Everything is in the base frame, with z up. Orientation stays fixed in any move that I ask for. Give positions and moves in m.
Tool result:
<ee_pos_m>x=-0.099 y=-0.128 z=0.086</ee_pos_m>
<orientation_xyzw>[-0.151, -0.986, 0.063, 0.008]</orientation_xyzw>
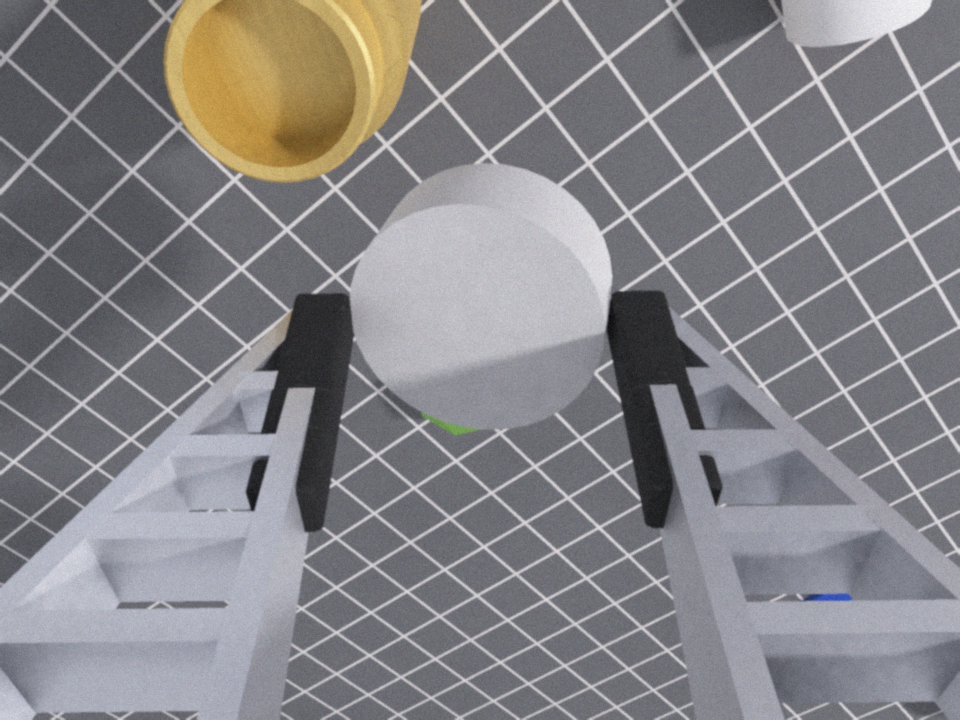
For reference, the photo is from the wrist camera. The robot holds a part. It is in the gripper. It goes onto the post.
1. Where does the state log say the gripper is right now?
x=-0.099 y=-0.128 z=0.086
